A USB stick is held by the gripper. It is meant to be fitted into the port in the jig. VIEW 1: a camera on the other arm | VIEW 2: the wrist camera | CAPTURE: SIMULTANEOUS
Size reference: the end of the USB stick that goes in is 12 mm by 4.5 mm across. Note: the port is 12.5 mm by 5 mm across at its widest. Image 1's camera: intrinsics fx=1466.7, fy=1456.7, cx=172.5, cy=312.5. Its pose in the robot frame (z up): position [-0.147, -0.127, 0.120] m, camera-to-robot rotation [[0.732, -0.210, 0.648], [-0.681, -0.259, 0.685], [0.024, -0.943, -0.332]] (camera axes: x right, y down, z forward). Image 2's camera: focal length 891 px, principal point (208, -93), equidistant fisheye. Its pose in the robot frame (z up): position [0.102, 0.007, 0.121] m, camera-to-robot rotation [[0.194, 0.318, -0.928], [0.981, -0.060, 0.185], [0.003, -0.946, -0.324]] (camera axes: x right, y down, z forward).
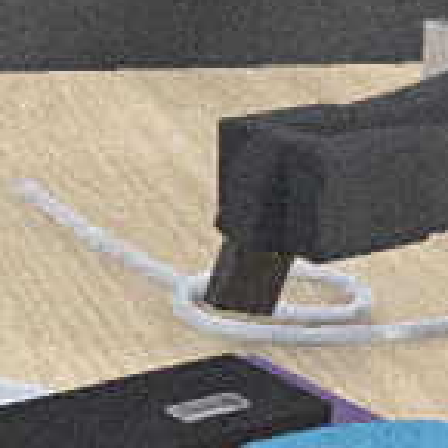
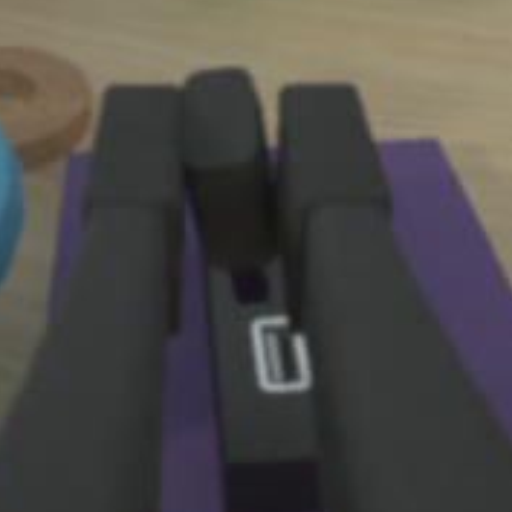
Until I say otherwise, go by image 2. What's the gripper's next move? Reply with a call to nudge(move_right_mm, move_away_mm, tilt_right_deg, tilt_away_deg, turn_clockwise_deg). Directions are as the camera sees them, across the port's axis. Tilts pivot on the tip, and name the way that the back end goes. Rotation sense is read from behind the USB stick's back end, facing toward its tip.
nudge(4.7, 2.2, 7, 16, -3)

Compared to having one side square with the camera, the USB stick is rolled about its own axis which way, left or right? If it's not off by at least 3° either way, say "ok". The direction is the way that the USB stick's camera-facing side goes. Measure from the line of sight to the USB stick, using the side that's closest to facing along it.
left
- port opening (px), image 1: (208, 406)
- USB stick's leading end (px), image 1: (237, 307)
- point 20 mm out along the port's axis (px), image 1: (212, 296)
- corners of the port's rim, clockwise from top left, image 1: (169, 409), (228, 394), (246, 404), (187, 419)
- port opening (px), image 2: (280, 353)
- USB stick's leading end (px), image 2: (251, 266)
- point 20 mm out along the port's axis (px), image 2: (288, 253)
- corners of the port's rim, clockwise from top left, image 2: (258, 324), (292, 322), (303, 383), (268, 385)
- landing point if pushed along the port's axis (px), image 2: (247, 362)
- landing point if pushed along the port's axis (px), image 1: (233, 415)
